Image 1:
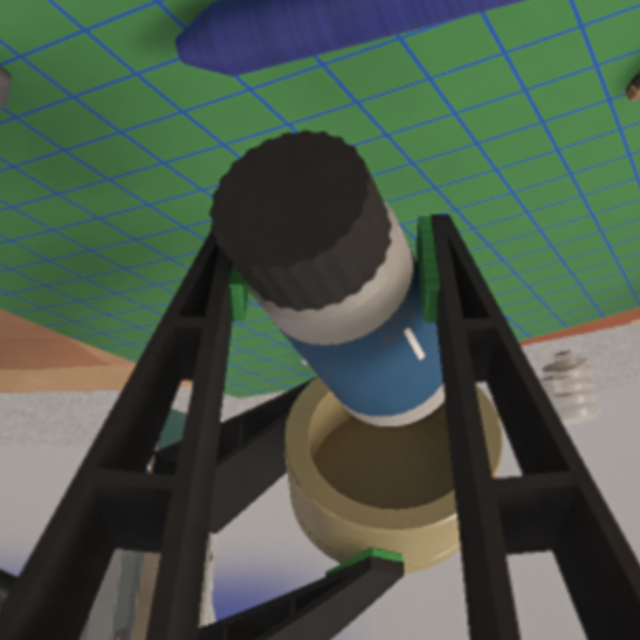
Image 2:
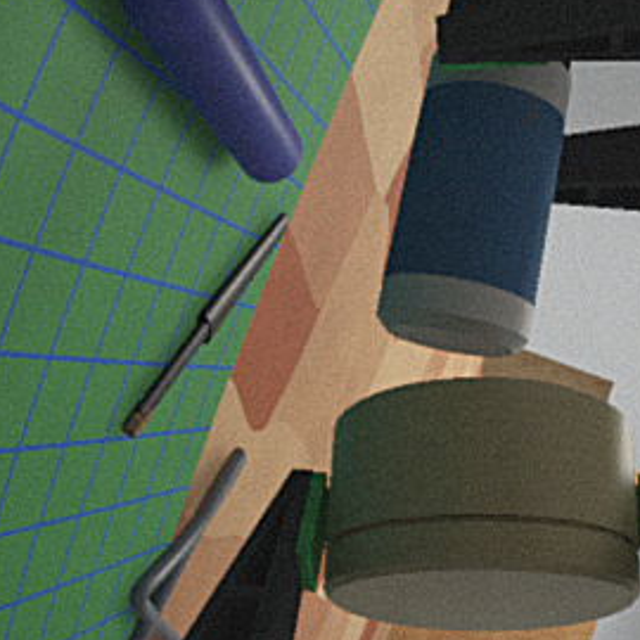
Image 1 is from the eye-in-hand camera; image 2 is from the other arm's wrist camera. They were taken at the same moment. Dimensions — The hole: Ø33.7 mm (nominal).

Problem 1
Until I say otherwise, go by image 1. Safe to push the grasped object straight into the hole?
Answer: Not yet. Swing the grasped object's rear end 16° to the right and 12° away from the viewer, pivoting on its leading end. Shift the grasped object 5.2 mm toward the viewer. Then slide it straight in.
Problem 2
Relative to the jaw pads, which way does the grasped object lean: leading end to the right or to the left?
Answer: Right
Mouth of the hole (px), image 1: (394, 435)
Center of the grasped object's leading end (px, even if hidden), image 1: (397, 371)
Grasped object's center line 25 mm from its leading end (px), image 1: (360, 314)
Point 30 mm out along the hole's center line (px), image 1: (401, 350)
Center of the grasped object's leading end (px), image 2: (449, 342)
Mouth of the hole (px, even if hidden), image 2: (482, 438)
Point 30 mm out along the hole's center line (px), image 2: (483, 263)
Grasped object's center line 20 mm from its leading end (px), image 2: (472, 219)
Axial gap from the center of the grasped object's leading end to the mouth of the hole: 15.8 mm
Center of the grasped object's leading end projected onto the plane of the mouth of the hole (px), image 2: (447, 438)
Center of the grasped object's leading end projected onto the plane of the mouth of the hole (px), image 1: (393, 414)
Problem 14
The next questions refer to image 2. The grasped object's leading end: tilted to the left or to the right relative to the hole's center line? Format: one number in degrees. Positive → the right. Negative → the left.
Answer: -9
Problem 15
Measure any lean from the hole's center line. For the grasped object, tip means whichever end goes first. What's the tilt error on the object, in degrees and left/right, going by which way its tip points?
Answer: 9° left
